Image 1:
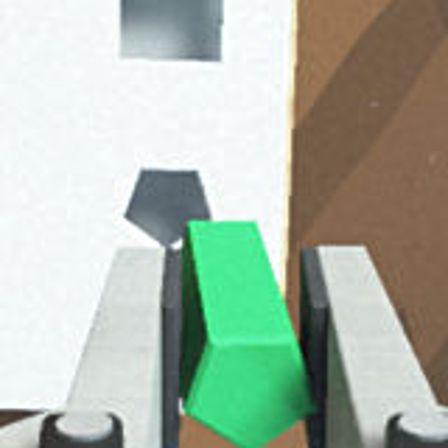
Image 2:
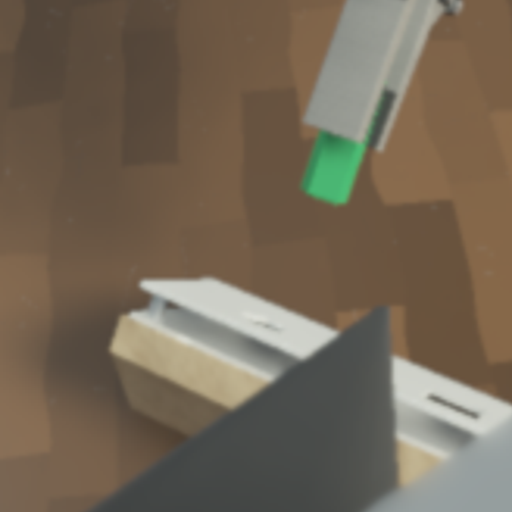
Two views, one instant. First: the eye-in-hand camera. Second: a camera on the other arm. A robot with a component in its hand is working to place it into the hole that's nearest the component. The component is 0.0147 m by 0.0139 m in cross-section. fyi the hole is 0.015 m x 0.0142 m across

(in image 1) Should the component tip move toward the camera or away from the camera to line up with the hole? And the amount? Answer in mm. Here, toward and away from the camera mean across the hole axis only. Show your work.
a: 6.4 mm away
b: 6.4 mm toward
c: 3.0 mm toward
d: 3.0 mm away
Image 1: tip at [222, 263], hole at [166, 208]
Image 2: tip at [322, 197], hole at [265, 322]
Let g be the gap along the axis, d the offset away from image 1's camera, and s the offset to the right in image 1
s ≈ 8.5 mm
In image 1 it looks 6.6 mm out along the axis: 0.3 g + 0.95 d - 0.06 s = 6.6
In image 2 it looks 41.4 mm out along the axis: 0.98 g + 0.06 d - 0.17 s = 41.4
Solving: g = 44.1 mm, d = -6.4 mm
Final answer: a
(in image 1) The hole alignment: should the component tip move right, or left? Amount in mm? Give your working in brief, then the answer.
Tip at [222, 263], hole at [166, 208]
Gap along the axis ≈ 44.0 mm
Pushed straight in, it lands at [219, 171]
Its miss has a component of 51.6 px right
Scale that way ≈ 6.07 px/mm
Offset = 51.6 / 6.07 = 8.5 mm
Final answer: 8.5 mm left
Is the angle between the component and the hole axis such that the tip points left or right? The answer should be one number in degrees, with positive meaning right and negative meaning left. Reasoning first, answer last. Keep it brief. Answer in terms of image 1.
Tip at [222, 263]
30 mm back along its center line: [243, 355]
If it were straight, that would be at [225, 353]
The difference has a component of 18.4 px right
At about 8.83 px/mm, that's 18.4 / 8.83 = 2.1 mm
Its back end leans asin(2.1 / 30) = 4° that way, so its tip points left
Final answer: -4
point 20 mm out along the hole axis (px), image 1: [163, 248]
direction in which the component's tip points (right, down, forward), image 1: [-0.07, -0.24, 0.97]
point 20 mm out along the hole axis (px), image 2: [286, 263]
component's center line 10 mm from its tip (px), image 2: [332, 166]
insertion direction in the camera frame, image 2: [-0.35, 0.93, 0.14]
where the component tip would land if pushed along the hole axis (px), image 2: [273, 331]
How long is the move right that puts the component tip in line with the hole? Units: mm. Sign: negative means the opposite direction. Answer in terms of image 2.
-3.4
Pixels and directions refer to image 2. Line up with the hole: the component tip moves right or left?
left
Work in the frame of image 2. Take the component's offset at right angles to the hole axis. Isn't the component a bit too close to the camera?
Yes
